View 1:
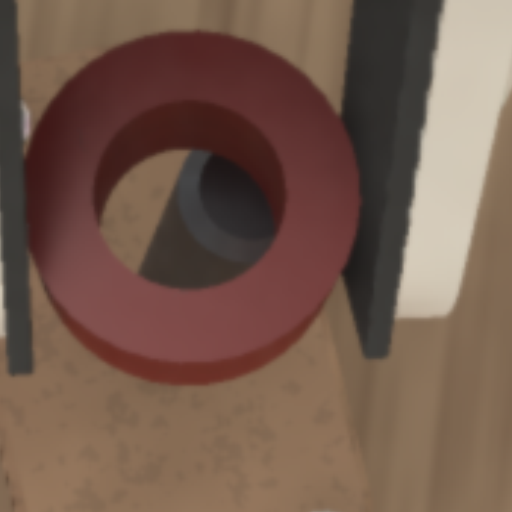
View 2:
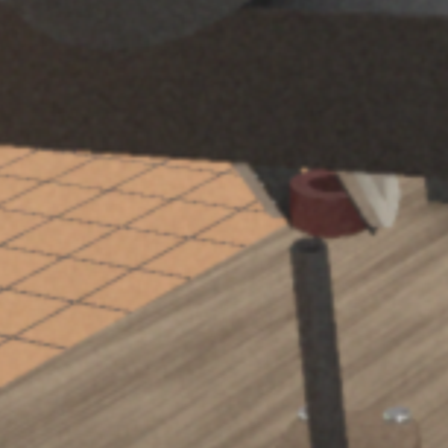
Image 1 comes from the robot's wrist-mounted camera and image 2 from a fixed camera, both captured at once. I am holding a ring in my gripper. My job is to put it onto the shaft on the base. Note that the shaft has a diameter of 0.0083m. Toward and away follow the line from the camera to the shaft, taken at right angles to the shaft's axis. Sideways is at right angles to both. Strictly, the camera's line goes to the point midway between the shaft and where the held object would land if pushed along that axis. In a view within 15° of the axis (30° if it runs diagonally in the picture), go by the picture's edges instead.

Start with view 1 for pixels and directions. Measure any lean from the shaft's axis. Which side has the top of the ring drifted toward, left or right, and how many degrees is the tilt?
Left, 5°

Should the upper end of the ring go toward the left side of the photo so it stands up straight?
No

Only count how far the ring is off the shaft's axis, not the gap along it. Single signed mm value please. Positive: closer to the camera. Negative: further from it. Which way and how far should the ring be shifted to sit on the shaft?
-5.1

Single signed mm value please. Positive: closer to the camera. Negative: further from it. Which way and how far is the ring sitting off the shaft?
5.1

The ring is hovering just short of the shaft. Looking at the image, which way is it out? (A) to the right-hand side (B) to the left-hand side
B

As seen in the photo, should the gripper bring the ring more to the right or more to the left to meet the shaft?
It should bring it more to the right.

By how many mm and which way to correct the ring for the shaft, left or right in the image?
1.8 mm right
